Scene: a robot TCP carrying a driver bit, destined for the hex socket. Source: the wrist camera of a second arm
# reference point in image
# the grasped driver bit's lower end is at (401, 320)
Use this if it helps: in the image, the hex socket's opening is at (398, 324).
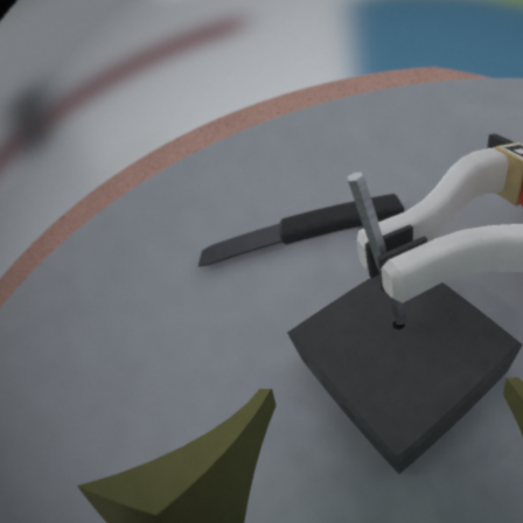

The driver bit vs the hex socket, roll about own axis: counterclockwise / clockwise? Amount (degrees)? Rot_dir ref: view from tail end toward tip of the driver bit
Can't tell exactly from this view: probably between 15° clockwise and 14° counterclockwise. A closer look or another angle would help.
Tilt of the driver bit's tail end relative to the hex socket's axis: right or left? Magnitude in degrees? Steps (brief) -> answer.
Tip at (401, 320)
50 mm back along its center line: (360, 193)
If it were straight, that would be at (397, 192)
The difference has a component of 37.0 px left
At about 4.24 px/mm, that's 37.0 / 4.24 = 8.7 mm
Its tail end leans asin(8.7 / 50) = 10° that way, so its tip points right
Final answer: 10° left
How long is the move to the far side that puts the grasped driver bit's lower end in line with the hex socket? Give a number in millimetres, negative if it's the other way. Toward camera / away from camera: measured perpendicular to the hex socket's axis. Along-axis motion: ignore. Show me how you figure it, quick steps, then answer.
Tip at (401, 320), hex socket at (398, 324)
Gap along the axis ≈ 11.6 mm
Pushed straight in, it lands at (401, 338)
Its miss has a component of 14.4 px to the near side
Scale that way ≈ 2.14 px/mm
Offset = 14.4 / 2.14 = 6.7 mm
Final answer: 6.7
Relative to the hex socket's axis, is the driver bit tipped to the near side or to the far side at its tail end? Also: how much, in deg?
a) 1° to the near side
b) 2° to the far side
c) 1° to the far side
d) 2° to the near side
b
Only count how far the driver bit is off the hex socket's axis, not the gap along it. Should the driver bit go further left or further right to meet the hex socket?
left
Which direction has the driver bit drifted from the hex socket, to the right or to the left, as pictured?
It has drifted to the right.
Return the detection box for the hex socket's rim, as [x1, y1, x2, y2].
[392, 319, 405, 329]
